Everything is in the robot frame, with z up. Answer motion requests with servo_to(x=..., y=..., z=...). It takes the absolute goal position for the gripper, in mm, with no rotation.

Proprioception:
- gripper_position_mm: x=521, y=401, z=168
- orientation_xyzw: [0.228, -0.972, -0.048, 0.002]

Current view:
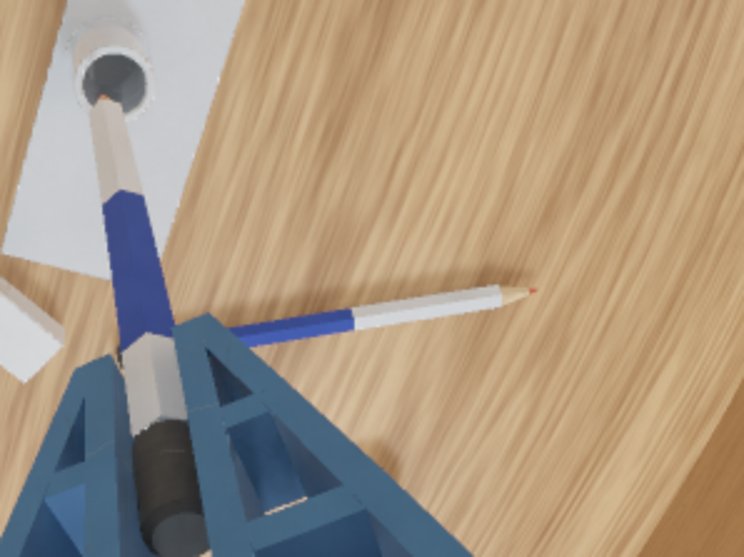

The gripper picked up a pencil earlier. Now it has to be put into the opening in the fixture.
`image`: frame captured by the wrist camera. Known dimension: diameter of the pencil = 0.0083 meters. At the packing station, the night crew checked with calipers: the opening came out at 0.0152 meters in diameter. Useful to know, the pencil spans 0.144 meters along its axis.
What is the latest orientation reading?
[0.228, -0.972, -0.048, 0.002]
